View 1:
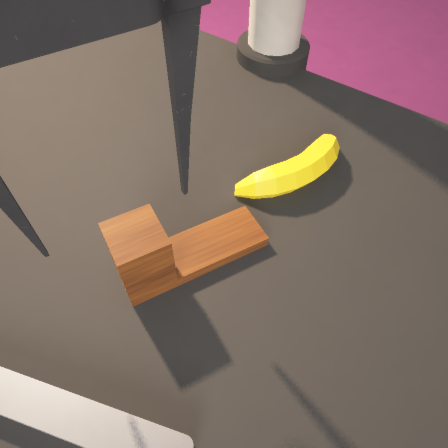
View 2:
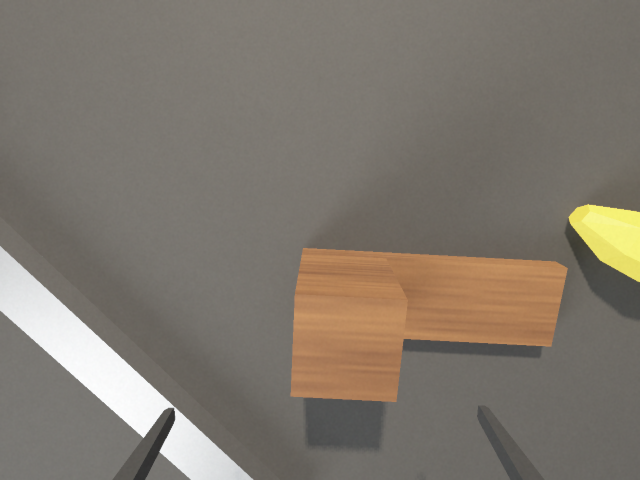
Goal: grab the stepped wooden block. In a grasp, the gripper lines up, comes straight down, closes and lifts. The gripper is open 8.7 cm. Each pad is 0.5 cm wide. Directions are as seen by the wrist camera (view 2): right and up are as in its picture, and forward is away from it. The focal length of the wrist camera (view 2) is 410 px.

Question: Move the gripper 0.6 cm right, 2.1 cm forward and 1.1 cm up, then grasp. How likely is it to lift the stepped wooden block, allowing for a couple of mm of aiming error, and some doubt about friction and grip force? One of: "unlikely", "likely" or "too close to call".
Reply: unlikely
